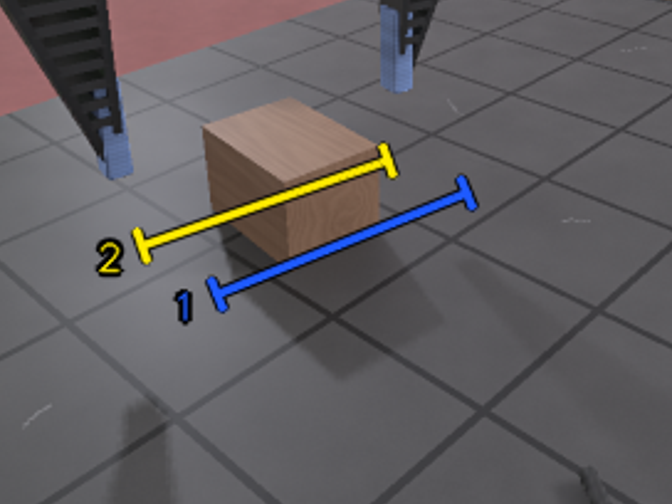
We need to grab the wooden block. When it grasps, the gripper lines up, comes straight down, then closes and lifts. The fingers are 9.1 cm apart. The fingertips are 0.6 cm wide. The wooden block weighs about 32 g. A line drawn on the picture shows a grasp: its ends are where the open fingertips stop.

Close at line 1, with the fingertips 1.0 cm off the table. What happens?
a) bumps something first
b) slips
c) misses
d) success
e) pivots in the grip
c
